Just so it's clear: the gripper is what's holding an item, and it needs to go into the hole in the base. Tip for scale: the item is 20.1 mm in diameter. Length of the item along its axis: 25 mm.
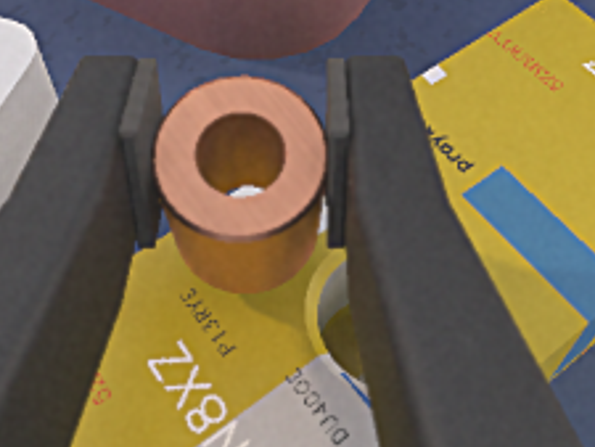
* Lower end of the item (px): [246, 221]
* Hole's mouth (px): [393, 310]
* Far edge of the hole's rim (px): [391, 242]
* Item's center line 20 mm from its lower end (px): [241, 169]
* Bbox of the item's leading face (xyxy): [173, 154, 319, 294]
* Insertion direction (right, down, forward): [0.00, 0.59, 0.80]
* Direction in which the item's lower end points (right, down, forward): [-0.03, 0.43, 0.90]
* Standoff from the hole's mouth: 6 mm
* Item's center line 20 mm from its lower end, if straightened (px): [237, 139]
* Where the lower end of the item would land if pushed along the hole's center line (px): [248, 241]

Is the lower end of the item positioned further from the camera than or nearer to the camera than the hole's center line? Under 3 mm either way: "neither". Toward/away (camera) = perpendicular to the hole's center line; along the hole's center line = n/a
Further

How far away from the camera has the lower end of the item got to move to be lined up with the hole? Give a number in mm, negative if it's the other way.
-10

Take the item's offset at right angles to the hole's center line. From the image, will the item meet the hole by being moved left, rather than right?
No

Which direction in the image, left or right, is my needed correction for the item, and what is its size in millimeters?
Right, 20 mm

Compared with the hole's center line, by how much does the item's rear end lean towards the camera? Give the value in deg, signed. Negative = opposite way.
11.1

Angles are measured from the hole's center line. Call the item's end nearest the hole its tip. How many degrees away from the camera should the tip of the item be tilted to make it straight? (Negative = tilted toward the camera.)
-11.1°
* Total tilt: 11.3 degrees
